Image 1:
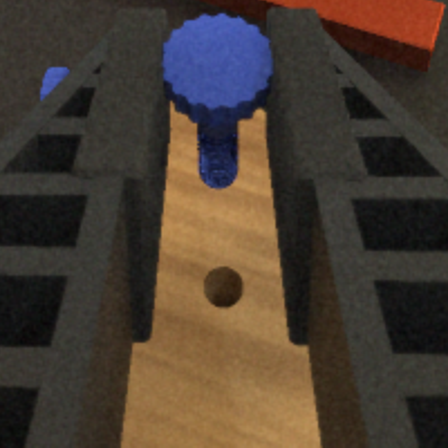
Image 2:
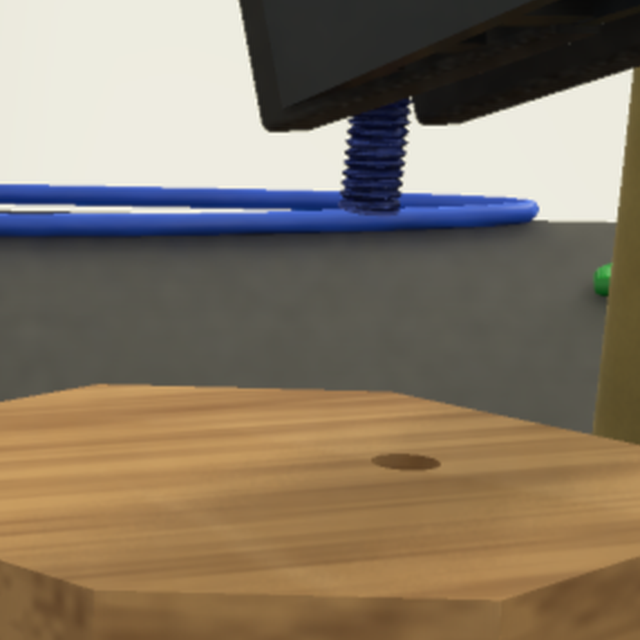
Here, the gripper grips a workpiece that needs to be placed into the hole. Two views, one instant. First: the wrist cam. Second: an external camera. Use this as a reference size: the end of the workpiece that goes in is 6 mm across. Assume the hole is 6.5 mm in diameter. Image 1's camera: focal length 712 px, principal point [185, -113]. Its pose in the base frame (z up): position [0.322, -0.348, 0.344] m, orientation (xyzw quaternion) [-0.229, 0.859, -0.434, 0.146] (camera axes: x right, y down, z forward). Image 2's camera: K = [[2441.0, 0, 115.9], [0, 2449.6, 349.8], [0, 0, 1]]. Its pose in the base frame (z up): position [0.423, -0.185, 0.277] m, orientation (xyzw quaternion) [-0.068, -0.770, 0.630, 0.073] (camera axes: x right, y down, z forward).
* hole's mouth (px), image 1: [223, 286]
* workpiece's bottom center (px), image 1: [218, 171]
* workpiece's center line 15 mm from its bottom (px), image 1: [217, 114]
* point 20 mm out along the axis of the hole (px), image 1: [220, 220]
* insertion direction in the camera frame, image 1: [0.05, 0.81, 0.58]
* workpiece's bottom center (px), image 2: [368, 210]
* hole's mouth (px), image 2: [405, 462]
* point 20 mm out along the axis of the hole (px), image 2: [416, 249]
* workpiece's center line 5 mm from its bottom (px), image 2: [374, 157]
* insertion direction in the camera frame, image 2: [-0.03, 0.98, 0.19]
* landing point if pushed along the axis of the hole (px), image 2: [357, 449]
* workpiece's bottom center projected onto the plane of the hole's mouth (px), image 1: [221, 249]
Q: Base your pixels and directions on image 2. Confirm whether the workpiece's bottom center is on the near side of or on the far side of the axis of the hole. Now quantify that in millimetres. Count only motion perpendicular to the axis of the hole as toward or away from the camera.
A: 3.9 mm to the far side
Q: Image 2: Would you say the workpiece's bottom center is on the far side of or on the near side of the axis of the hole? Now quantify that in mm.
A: 3.9 mm to the far side
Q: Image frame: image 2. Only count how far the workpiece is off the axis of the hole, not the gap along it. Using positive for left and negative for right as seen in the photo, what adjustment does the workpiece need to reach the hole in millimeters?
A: -4.6 mm
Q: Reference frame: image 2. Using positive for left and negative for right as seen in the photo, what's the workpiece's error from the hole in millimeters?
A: +4.6 mm
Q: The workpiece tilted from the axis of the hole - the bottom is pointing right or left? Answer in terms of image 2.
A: left
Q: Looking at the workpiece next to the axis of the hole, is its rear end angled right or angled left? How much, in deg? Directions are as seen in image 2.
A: 4° right
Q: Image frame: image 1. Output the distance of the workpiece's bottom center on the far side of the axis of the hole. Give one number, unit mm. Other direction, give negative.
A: 6.0
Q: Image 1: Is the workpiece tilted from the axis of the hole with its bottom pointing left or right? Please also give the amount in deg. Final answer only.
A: 1° left
